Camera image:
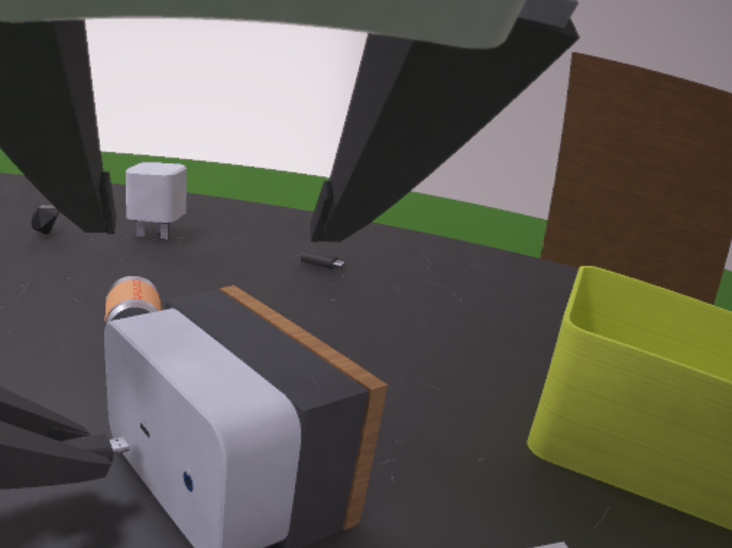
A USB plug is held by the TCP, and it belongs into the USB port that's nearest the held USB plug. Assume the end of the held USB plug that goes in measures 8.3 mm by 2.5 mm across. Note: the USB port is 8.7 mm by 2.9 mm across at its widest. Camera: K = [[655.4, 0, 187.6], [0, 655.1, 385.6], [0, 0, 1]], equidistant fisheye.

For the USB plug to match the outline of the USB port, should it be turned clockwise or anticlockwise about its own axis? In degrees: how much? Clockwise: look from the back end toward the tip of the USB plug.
Hard to tell from this view: probably between 9° clockwise and 23° anticlockwise. I'd look again from closer, or from another side.
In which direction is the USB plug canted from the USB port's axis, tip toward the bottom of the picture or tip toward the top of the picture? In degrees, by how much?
down, 4°
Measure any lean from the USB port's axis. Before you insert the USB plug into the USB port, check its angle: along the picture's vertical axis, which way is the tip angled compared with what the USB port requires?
Down
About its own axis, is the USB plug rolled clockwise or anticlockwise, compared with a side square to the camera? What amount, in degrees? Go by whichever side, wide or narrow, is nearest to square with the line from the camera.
Unclear from this view: somewhere between 43° clockwise and 12° clockwise. A closer look or another angle would help.
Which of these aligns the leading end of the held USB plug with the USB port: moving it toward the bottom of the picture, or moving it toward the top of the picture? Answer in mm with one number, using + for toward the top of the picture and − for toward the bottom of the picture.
3.1
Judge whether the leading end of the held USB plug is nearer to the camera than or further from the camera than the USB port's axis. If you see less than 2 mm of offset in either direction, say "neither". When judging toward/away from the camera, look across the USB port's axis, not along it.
further
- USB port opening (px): (144, 430)
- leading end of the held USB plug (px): (126, 443)
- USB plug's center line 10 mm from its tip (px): (101, 448)
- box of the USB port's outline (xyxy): [140, 422, 149, 437]
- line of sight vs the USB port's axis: 70°
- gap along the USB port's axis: 5.4 mm
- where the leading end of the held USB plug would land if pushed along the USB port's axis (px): (139, 440)
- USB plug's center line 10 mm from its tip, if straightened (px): (102, 450)
